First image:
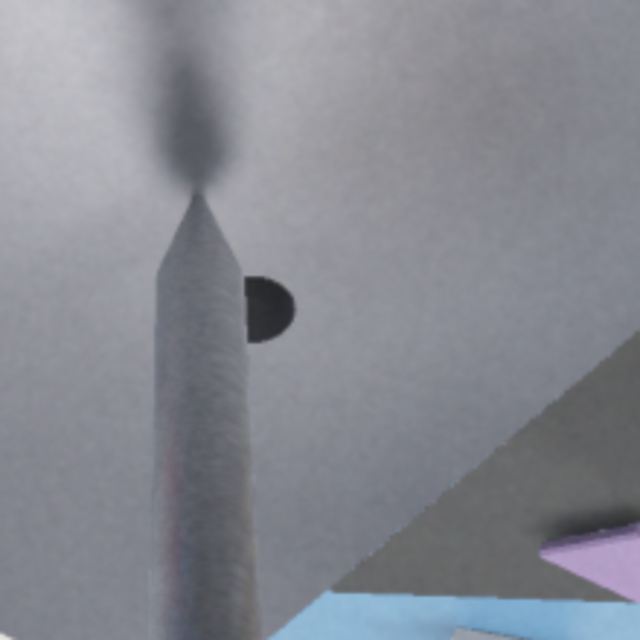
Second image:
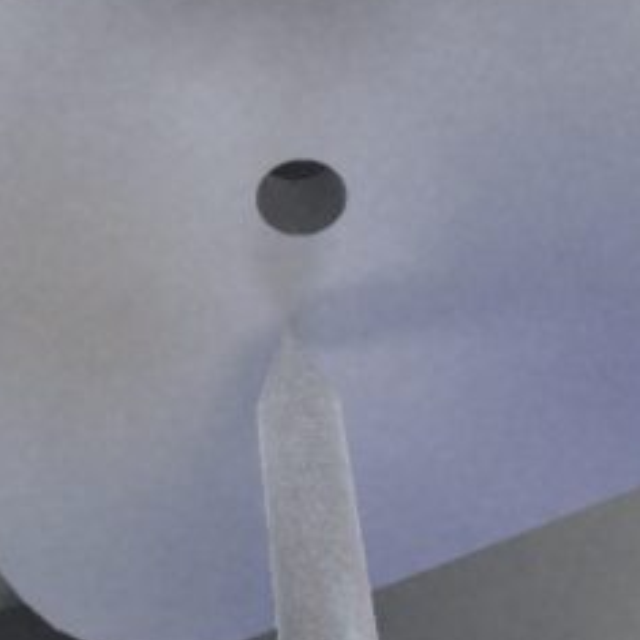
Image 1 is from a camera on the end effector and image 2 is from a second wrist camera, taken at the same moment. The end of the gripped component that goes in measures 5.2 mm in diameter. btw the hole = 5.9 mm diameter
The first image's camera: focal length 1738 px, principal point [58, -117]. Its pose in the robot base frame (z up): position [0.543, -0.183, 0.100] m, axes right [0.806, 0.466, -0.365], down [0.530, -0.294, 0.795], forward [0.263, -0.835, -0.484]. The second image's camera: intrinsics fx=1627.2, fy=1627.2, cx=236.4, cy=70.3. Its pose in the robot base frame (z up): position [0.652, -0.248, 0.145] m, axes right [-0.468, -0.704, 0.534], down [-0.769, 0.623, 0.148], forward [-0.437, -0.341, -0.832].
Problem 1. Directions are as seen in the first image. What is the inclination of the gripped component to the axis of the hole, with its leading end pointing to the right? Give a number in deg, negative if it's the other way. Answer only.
+2
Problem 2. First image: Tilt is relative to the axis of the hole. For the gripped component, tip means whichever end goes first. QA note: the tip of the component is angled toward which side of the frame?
Right
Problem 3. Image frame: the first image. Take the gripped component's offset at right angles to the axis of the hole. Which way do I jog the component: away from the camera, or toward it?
away
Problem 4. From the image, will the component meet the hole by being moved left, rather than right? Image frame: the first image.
No
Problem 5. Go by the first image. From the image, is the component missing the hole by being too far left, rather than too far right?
Yes
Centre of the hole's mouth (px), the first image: [251, 310]
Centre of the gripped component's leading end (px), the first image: [198, 198]
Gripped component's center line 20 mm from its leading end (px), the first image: [202, 435]
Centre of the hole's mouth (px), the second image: [301, 198]
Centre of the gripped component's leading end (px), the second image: [288, 330]
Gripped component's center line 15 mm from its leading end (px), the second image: [309, 493]
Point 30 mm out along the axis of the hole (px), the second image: [336, 546]
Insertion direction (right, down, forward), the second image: [-0.02, -0.48, 0.87]
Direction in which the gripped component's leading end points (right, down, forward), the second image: [-0.05, -0.50, 0.86]
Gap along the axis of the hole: 0.4 mm
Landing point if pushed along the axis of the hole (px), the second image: [288, 326]
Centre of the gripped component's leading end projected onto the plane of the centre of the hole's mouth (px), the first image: [198, 194]
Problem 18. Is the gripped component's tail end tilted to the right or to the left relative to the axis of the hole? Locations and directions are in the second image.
Right
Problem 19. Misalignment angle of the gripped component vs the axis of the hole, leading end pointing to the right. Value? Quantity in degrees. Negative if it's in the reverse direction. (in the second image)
-2
